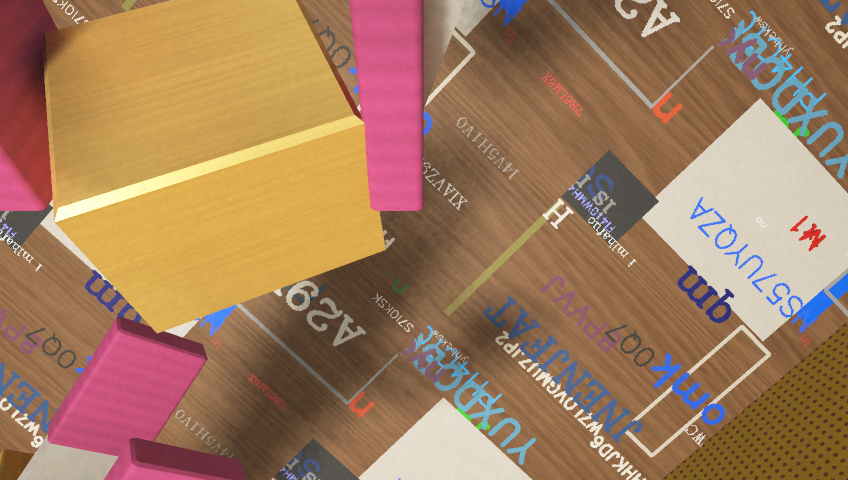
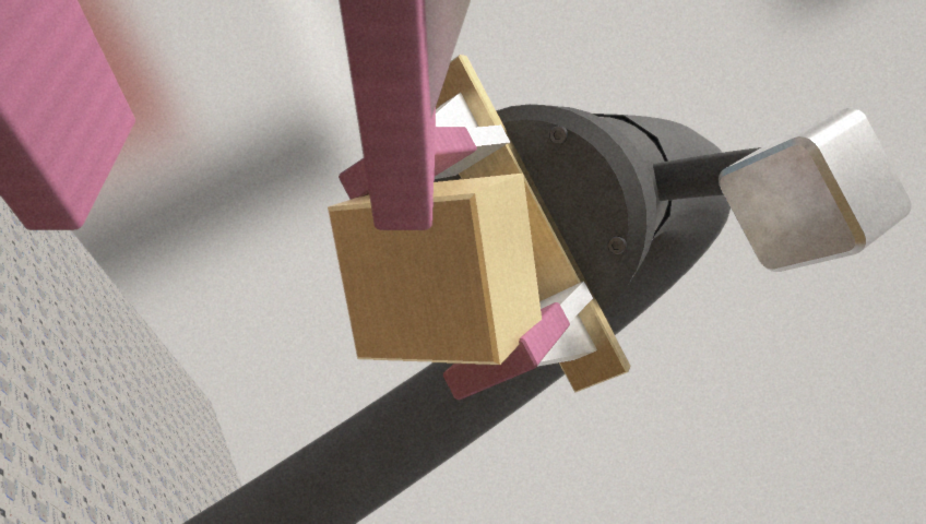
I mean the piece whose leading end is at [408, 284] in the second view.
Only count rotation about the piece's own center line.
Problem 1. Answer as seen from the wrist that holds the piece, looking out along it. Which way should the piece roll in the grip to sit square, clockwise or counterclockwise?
clockwise
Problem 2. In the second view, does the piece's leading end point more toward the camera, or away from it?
toward
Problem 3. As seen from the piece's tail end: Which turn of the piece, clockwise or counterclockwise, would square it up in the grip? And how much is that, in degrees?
clockwise, 23 deg
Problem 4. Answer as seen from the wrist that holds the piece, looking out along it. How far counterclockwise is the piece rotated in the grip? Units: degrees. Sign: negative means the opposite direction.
+23
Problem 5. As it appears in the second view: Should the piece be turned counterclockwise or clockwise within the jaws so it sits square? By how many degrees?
counterclockwise, 23 deg
